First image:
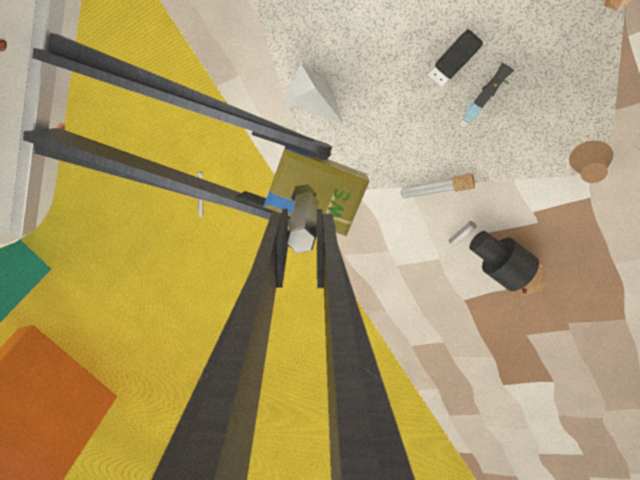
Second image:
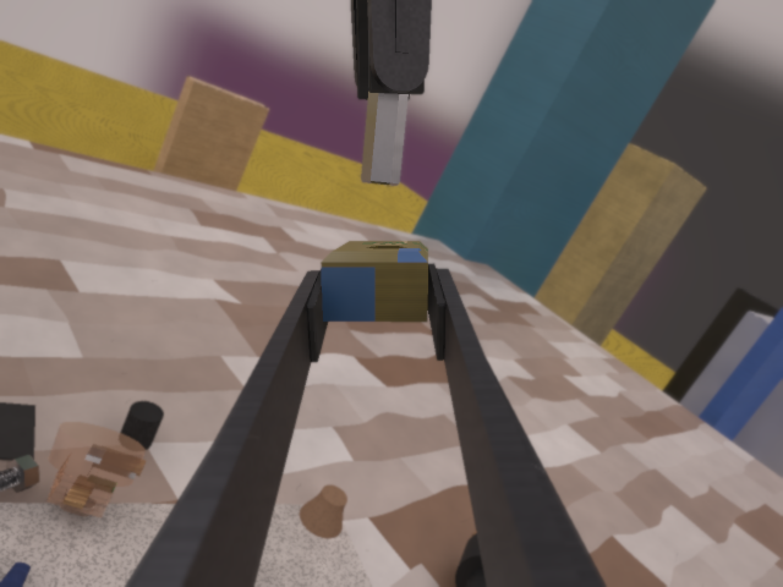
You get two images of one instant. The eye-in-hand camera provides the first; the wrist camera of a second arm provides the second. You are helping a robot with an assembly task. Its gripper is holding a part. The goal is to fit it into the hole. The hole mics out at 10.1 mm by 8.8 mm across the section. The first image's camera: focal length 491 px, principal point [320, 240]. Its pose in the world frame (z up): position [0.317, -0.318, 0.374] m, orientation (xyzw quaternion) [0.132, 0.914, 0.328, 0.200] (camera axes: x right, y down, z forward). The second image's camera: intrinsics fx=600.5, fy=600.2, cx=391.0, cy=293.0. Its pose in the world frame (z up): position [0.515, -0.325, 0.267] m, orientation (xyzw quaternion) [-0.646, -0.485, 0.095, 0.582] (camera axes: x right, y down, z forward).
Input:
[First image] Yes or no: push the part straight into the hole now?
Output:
No. Tilt the part's back end 2 degrees to the right and 6 degrees toward the top of the picture, pivoting on its tip. Twist it 6 degrees clockwise, as seen from its back end. Shift the part 1 mm to the left and 1 mm toward the bottom of the picture. Then slide it straight in.
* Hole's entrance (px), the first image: [303, 196]
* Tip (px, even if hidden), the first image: [306, 203]
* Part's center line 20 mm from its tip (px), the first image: [302, 226]
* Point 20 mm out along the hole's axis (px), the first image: [302, 210]
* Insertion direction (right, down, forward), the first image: [-0.01, -0.34, 0.94]
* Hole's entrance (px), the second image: [386, 247]
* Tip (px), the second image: [379, 184]
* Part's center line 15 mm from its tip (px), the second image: [385, 121]
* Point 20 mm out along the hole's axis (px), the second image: [386, 164]
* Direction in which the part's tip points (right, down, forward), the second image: [-0.10, 0.98, 0.17]
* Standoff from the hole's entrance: 15 mm
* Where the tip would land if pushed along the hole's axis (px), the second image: [380, 247]
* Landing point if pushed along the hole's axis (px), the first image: [306, 192]
